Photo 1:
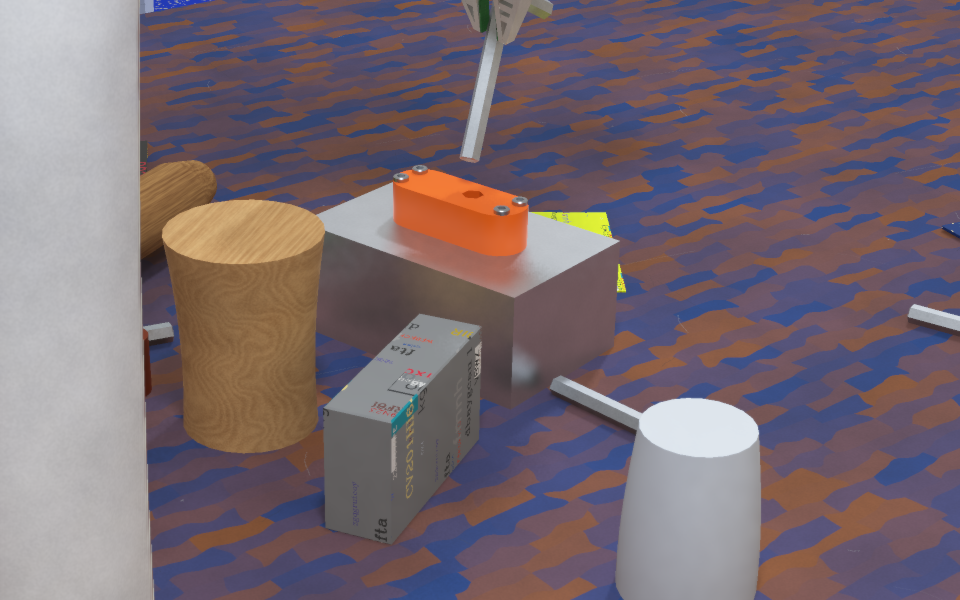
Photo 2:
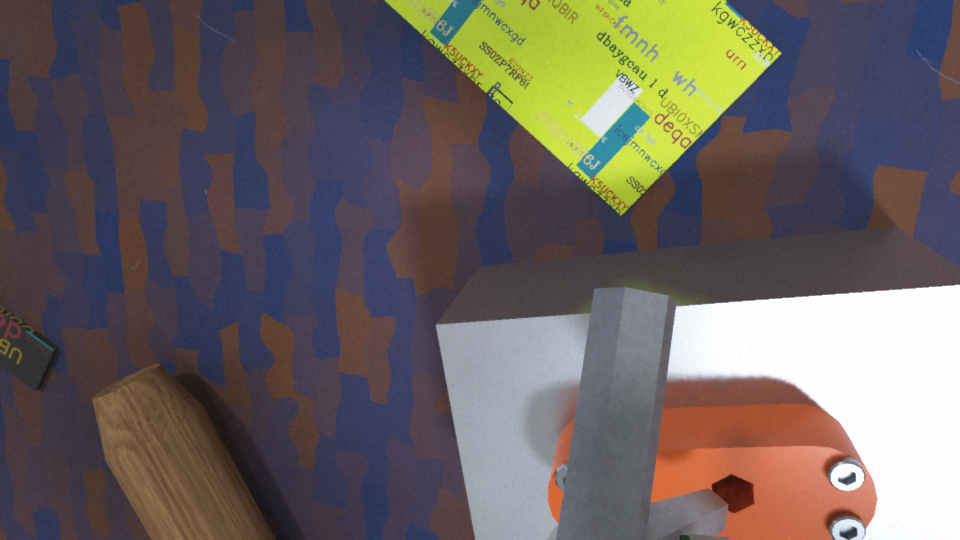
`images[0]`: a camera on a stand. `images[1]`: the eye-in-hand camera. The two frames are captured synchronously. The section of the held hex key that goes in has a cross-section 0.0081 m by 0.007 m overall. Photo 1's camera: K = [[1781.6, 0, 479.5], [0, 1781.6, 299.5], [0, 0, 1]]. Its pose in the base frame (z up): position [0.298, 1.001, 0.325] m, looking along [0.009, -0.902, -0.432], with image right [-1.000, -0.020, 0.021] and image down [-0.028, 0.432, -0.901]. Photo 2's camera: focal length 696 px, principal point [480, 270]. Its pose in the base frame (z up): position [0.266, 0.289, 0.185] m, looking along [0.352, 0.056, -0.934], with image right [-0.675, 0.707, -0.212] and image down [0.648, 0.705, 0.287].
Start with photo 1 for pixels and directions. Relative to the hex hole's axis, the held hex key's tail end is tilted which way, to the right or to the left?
Right
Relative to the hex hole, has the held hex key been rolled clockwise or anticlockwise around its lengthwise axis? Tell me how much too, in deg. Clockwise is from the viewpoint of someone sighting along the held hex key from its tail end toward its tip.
Clockwise, 10 deg
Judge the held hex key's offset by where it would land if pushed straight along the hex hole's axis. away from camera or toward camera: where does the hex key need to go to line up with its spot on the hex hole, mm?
toward camera, 7 mm
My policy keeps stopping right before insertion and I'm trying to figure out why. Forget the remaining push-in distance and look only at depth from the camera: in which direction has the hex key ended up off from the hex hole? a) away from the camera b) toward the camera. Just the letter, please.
a
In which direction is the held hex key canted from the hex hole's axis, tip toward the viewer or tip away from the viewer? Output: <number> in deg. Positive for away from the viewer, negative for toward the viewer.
-31
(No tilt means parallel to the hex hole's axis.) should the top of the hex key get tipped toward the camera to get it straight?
yes
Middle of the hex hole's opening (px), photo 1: [472, 194]
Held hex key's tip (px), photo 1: [469, 160]
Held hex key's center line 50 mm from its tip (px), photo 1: [495, 37]
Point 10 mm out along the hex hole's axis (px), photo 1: [473, 170]
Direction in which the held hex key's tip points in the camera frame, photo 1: [-0.20, 0.97, -0.10]
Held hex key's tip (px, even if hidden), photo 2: [706, 511]
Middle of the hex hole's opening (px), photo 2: [732, 494]
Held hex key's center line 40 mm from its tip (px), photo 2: [662, 531]
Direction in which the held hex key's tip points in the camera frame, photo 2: [0.42, 0.24, 0.87]
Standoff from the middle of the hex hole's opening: 11 mm
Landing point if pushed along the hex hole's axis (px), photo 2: [701, 474]
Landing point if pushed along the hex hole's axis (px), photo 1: [468, 187]
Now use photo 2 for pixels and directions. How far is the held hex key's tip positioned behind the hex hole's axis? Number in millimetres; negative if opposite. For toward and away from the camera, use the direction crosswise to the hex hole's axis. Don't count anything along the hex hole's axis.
-5
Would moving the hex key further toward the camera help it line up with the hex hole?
No
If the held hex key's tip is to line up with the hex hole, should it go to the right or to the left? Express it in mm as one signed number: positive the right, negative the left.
5
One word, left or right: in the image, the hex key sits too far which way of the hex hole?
left
